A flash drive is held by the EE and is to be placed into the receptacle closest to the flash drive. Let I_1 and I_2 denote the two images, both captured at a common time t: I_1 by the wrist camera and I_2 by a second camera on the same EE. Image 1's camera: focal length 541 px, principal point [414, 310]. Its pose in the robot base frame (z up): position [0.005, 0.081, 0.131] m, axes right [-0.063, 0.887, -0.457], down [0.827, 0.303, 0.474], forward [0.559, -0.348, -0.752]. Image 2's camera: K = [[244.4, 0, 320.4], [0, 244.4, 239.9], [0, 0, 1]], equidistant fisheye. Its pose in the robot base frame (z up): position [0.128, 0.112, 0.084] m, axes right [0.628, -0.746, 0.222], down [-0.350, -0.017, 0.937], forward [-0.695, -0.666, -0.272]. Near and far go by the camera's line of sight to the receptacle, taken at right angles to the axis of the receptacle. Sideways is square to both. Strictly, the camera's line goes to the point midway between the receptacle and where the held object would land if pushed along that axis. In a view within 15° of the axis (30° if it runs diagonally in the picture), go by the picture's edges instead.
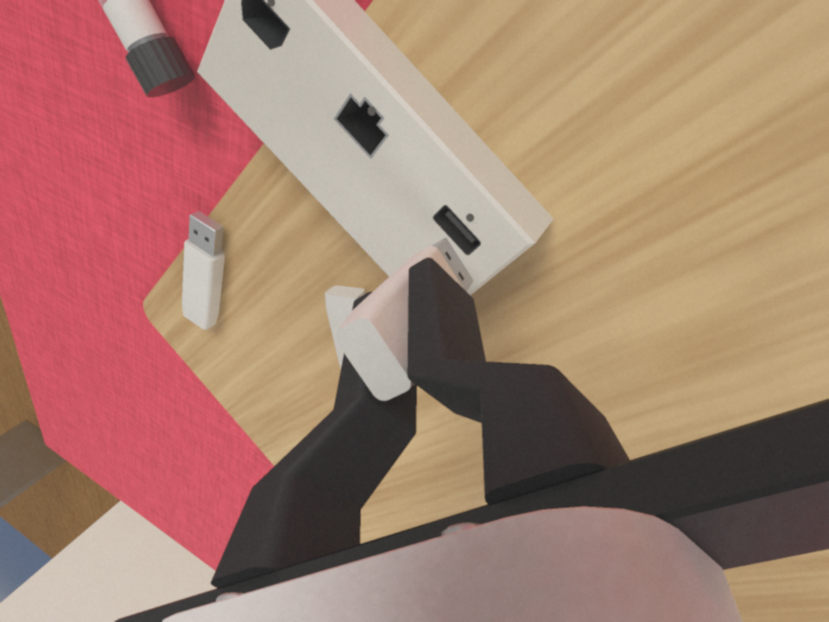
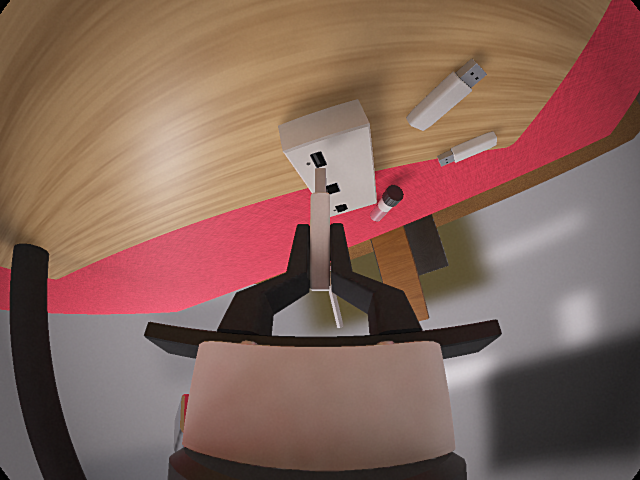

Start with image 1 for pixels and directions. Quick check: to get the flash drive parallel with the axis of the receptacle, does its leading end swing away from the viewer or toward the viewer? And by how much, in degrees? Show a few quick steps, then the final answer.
Leading end at [452, 263]
30 mm back along its center line: [413, 311]
If it were straight, that would be at [387, 328]
The difference has a component of 27.1 px toward the viewer
At about 3.97 px/mm, that's 27.1 / 3.97 = 6.8 mm
Its rear end leans asin(6.8 / 30) = 13° that way, so its leading end points away from the viewer
Answer: 13° toward

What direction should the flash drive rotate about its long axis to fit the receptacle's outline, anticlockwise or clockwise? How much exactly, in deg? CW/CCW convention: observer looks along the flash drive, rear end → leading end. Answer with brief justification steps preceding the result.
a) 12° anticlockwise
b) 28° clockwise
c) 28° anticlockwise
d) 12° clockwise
Across its leading end, its midline runs from [438, 241] to [466, 285]
Matched to the receptacle, that would run from [434, 244] to [470, 282]
So it's rolled about 12° clockwise
Answer: a

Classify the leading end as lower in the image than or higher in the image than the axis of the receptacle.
lower

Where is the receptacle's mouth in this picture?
[456, 230]

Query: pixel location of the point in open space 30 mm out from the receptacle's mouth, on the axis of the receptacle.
[397, 283]

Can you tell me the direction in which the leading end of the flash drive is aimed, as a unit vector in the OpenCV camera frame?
[0.30, -0.37, 0.88]

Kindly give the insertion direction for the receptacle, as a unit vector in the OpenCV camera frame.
[0.46, -0.47, 0.75]

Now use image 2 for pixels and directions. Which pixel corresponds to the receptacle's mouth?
[318, 160]

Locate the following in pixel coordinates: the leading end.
[321, 174]

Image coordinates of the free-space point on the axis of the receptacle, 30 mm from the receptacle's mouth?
[333, 216]

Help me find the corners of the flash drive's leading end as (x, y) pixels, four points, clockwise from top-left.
[315, 167], [325, 167], [326, 180], [316, 181]

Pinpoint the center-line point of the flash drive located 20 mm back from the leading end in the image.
[320, 217]

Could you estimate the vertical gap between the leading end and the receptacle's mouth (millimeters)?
11.3

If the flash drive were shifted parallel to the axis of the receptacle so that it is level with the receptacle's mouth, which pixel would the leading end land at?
[315, 154]

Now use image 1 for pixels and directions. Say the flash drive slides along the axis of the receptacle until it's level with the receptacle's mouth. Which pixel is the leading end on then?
[471, 244]
